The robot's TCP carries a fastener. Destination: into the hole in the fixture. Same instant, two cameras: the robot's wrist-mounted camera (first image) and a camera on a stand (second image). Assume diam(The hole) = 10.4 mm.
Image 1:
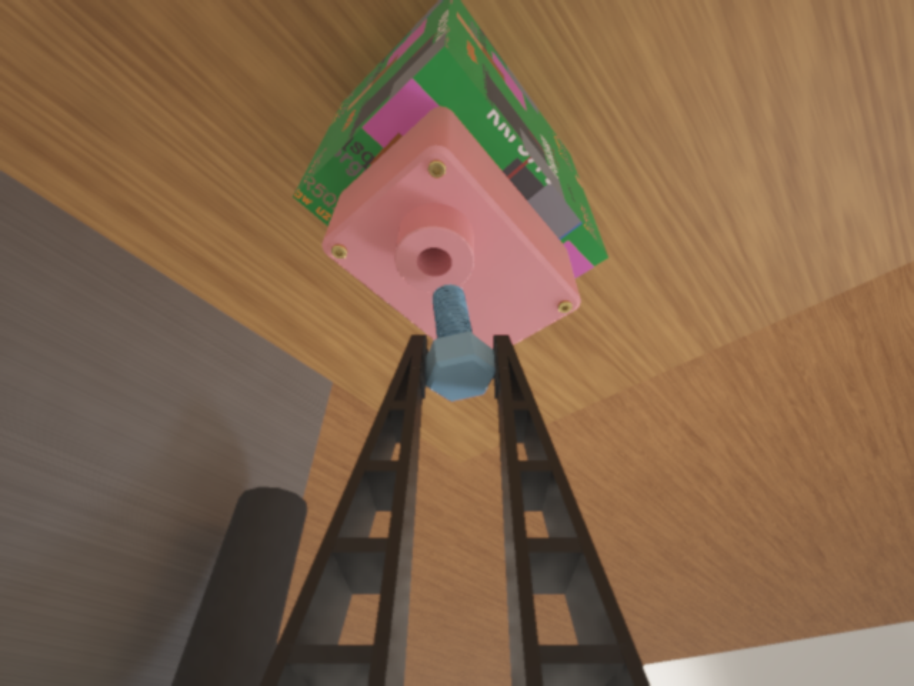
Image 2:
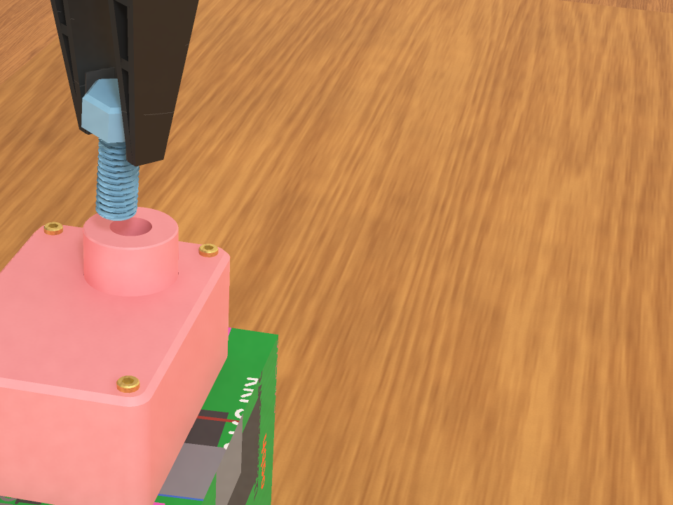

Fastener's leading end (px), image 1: (448, 296)
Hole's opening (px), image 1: (434, 262)
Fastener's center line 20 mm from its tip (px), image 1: (456, 346)
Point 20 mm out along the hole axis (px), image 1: (430, 307)
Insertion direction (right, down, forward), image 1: [0.00, -0.69, 0.72]
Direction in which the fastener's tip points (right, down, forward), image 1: [-0.13, -0.70, 0.70]
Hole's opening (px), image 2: (130, 226)
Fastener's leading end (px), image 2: (116, 210)
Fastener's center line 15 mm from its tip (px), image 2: (118, 156)
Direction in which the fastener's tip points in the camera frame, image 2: [-0.13, 0.82, 0.55]
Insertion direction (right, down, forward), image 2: [-0.06, 0.89, 0.46]
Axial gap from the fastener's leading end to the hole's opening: 7.7 mm
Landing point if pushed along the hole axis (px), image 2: (116, 239)
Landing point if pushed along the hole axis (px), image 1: (449, 280)

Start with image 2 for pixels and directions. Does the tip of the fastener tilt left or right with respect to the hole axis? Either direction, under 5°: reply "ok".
ok

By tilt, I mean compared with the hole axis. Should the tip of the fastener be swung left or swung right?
It should be swung right.

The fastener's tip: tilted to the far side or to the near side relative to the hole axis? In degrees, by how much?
Far side, 7°

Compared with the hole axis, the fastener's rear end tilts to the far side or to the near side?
Near side

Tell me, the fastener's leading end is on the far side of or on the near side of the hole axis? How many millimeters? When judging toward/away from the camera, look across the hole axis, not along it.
Near side, 6.8 mm

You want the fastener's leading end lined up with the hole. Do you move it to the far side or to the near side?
Far side
